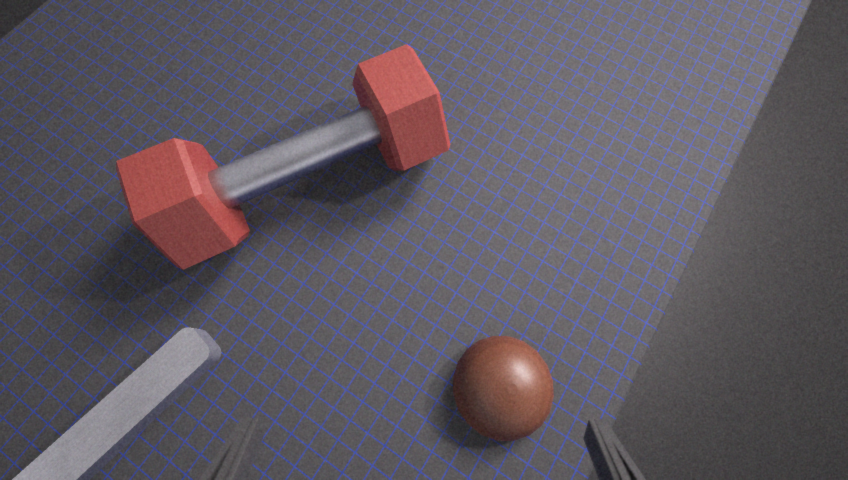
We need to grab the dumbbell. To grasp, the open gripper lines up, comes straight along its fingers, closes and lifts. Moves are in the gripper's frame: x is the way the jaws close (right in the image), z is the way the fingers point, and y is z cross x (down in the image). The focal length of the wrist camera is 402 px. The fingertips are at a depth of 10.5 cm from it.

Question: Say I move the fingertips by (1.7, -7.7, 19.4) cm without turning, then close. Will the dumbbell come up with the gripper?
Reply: No.
